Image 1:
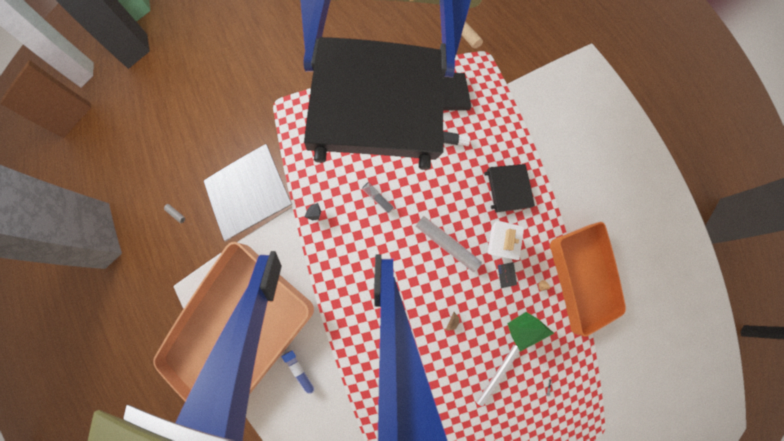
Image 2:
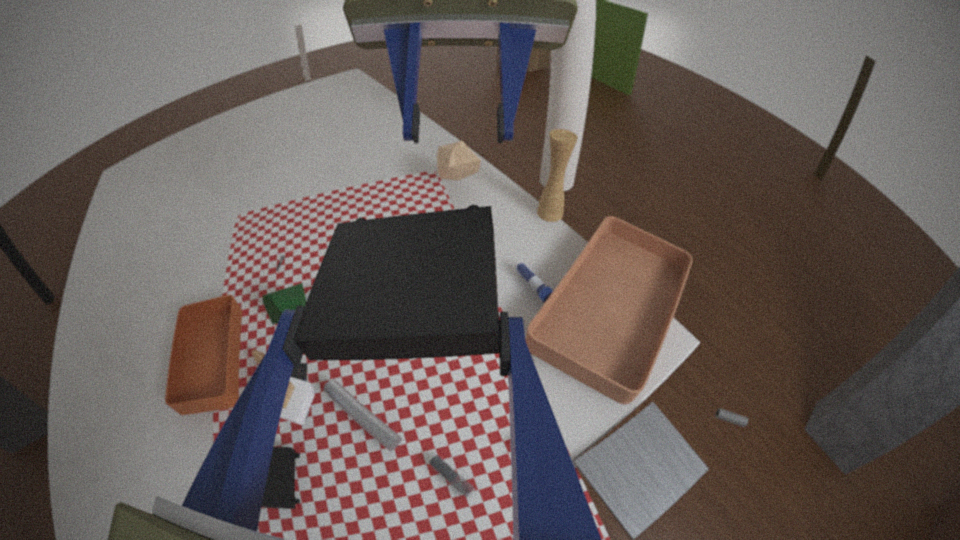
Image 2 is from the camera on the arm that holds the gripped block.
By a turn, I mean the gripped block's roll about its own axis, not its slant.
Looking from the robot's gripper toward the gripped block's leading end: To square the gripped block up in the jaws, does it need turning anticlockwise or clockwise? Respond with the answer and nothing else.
clockwise
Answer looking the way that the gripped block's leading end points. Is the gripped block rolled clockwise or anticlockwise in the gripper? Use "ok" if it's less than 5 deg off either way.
anticlockwise
